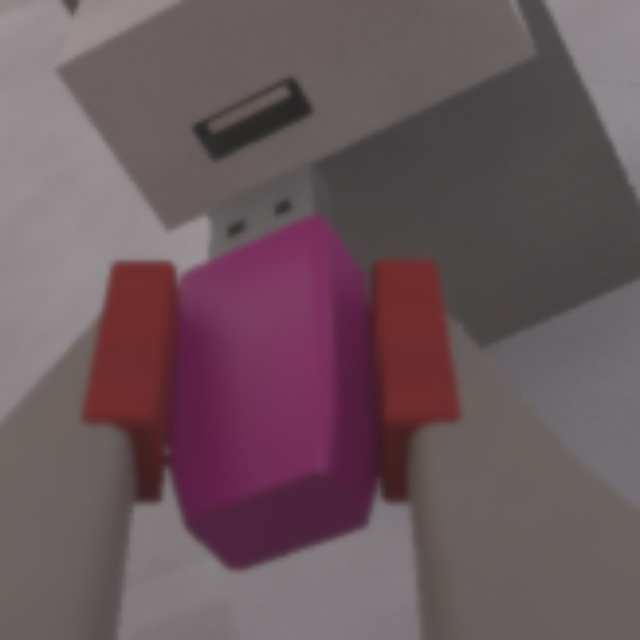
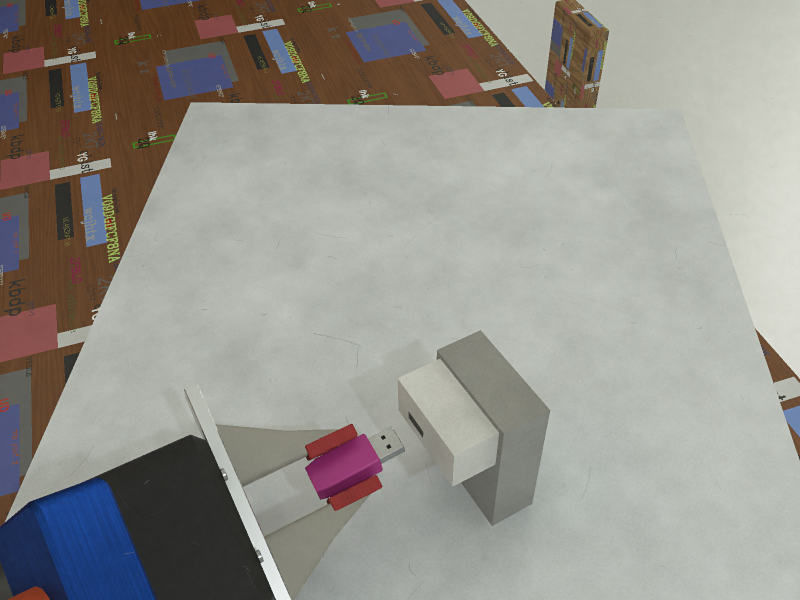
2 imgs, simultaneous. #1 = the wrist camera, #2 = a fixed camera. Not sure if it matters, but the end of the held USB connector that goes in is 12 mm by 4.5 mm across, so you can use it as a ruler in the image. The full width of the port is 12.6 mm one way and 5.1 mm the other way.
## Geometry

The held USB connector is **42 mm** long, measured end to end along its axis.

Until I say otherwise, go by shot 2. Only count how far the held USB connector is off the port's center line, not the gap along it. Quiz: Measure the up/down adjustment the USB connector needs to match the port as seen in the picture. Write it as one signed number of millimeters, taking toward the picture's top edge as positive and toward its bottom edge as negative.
+2.2 mm
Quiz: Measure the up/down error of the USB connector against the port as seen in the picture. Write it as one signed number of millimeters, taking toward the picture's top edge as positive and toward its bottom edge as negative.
-2.2 mm
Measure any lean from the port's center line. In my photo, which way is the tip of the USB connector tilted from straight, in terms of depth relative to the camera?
Toward the camera
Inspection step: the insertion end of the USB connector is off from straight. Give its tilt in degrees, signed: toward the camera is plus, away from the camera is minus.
8°
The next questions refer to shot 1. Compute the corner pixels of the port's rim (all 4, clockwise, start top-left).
(189, 126), (292, 74), (315, 112), (213, 163)
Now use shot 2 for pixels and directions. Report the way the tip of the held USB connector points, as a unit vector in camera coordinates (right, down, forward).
[0.88, -0.43, 0.20]
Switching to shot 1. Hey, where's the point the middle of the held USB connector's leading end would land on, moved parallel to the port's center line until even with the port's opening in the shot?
(271, 156)
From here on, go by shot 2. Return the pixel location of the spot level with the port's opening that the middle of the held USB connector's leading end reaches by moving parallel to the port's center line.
(415, 430)
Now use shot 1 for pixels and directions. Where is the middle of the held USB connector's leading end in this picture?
(270, 197)
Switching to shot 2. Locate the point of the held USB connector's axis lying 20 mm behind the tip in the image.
(357, 460)
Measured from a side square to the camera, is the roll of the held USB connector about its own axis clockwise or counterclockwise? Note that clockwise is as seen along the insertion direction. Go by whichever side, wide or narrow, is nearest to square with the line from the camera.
Counterclockwise
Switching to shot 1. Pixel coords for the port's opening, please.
(252, 119)
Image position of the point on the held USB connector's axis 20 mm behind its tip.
(272, 334)
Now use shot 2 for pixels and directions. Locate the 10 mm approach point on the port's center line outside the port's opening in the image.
(395, 434)
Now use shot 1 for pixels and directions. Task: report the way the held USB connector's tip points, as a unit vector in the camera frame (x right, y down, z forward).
[-0.02, -0.63, 0.78]
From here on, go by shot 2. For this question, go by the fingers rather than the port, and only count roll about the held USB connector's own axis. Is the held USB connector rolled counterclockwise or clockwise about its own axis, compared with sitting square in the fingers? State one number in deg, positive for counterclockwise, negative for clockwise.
29
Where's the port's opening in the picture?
(415, 424)
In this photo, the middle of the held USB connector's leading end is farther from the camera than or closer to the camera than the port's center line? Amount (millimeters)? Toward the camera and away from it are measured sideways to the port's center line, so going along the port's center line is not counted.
4.5 mm farther
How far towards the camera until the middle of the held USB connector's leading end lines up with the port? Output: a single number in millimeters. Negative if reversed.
4.5
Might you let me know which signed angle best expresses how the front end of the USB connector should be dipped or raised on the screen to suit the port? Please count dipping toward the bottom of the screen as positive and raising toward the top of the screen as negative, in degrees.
+2°
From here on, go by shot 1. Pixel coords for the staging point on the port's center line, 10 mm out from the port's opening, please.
(249, 165)
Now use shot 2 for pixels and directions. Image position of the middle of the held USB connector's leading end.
(398, 438)
